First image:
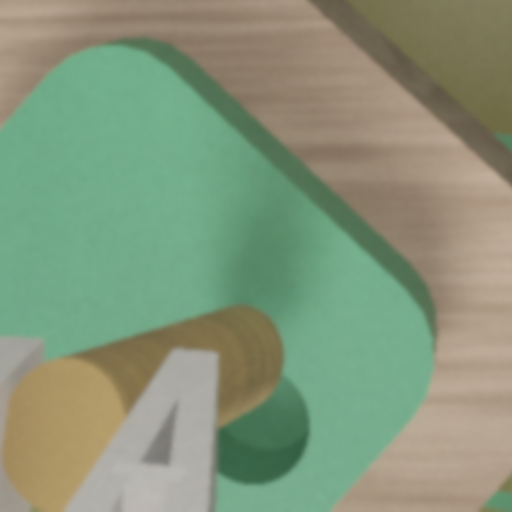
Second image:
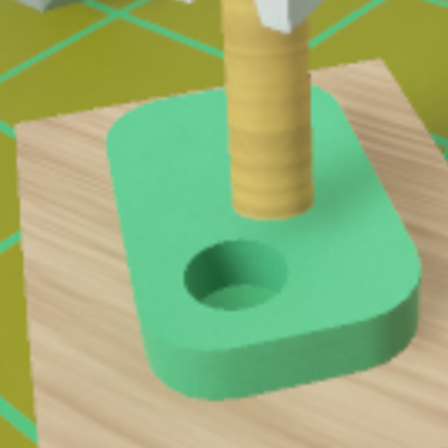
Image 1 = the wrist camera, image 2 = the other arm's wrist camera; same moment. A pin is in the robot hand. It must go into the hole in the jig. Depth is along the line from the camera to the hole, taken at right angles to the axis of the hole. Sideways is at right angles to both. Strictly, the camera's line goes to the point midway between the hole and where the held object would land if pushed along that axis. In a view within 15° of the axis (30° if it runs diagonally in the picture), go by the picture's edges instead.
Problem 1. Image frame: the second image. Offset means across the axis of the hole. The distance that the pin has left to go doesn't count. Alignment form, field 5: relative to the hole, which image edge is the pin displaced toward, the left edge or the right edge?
Right edge

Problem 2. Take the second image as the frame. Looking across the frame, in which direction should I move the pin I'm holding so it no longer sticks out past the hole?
To the left.

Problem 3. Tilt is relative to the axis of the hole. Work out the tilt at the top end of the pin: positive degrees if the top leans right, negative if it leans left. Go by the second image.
+2°

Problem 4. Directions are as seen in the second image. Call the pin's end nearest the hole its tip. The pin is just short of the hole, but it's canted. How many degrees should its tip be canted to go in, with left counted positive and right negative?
-2°

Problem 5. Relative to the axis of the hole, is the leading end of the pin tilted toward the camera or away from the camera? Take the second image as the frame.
Toward

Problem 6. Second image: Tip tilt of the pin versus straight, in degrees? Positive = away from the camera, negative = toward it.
-16°

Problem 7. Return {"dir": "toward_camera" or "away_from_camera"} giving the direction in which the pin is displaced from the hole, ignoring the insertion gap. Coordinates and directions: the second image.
{"dir": "away_from_camera"}

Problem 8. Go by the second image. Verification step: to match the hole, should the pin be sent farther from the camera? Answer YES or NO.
NO
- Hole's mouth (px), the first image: [251, 424]
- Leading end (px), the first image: [238, 356]
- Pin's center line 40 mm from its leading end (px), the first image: [87, 422]
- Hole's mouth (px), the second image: [236, 273]
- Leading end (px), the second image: [273, 203]
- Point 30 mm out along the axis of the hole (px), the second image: [216, 108]
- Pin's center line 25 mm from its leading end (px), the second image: [266, 47]
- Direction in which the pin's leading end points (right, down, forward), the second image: [0.03, 0.95, 0.31]
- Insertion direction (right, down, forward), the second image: [0.05, 0.83, 0.55]
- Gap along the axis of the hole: 5.7 mm
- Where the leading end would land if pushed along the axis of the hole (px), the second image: [275, 231]
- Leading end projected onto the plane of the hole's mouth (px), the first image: [248, 339]
